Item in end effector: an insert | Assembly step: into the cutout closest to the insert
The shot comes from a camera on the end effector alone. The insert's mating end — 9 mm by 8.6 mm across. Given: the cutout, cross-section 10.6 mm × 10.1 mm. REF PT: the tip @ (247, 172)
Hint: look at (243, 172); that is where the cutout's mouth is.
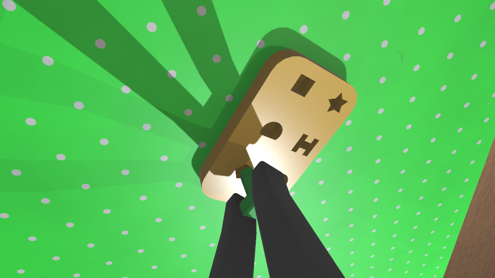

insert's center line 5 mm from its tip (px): (249, 178)
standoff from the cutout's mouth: 1.0 mm
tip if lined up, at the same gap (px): (244, 173)
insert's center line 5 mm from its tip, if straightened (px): (249, 178)
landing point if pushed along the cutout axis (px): (246, 171)
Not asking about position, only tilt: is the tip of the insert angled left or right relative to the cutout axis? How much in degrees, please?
left, 0.1°
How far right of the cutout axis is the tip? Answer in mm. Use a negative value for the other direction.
1.5
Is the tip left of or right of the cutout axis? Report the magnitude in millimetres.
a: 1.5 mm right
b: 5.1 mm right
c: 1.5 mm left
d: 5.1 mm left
a
